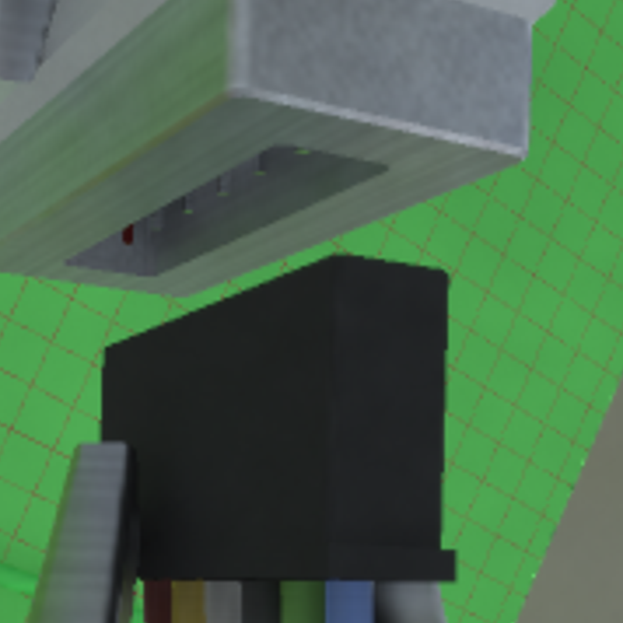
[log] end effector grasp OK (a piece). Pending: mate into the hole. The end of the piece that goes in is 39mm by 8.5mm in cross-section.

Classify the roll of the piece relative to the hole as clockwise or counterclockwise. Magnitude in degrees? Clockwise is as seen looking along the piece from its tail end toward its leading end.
counterclockwise, 1°

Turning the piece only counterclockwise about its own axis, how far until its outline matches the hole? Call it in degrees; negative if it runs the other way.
-1

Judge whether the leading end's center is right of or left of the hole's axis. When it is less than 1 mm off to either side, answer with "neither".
right

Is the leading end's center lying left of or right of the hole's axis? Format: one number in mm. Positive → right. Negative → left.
3.7

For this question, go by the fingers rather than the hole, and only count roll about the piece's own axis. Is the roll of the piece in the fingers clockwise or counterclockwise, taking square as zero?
clockwise

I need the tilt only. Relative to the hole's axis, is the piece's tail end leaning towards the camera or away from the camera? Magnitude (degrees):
0°

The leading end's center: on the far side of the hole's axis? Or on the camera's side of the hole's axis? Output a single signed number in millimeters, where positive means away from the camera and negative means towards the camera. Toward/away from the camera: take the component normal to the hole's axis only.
-6.6

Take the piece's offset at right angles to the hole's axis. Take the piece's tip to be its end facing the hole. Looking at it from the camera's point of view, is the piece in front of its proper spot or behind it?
front
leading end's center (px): (250,314)
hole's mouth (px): (204,222)
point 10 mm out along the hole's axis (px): (200,351)
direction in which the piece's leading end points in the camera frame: [0.03, -1.00, 0.01]
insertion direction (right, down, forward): [0.03, -1.00, 0.01]

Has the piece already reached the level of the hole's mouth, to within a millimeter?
no
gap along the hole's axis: 8.3 mm
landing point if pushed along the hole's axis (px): (254,200)
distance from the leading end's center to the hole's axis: 7.5 mm
